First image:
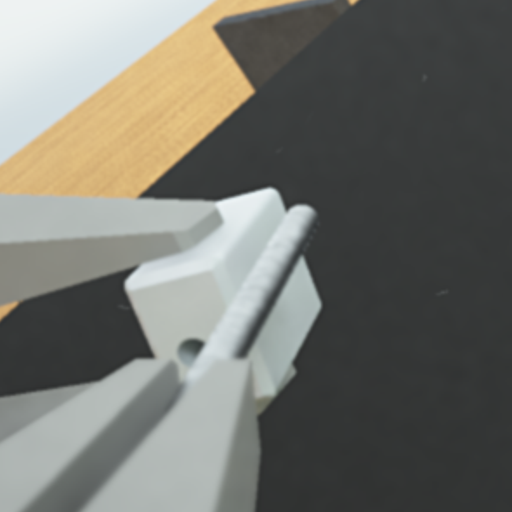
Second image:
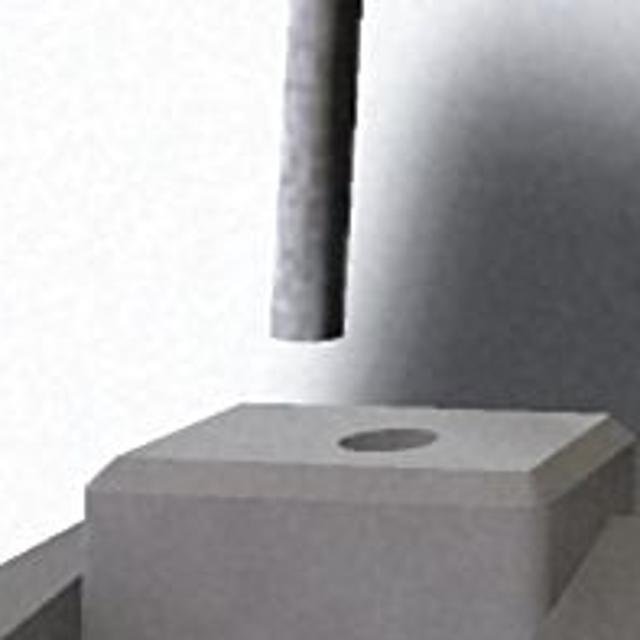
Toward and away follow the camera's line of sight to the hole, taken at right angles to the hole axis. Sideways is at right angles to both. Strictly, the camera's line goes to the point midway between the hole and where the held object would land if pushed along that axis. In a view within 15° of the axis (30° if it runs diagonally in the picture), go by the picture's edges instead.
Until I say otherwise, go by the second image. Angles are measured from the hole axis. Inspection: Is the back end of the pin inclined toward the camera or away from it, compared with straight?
The back end is inclined 2° toward the camera.
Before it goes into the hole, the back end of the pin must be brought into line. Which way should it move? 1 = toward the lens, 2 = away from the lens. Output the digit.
2
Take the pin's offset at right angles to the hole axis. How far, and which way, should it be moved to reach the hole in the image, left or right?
5.2 mm right
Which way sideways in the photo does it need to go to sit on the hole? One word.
right
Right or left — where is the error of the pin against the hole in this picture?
Left
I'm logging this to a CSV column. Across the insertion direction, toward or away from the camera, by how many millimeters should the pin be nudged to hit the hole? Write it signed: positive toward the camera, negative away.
31.5
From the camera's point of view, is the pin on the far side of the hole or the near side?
The far side
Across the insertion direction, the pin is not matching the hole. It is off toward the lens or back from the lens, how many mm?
Back from the lens, 31.5 mm.
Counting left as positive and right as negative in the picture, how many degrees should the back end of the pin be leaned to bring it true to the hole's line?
3°
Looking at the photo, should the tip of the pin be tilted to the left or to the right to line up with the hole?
To the right.
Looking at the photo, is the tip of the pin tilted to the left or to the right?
To the left.
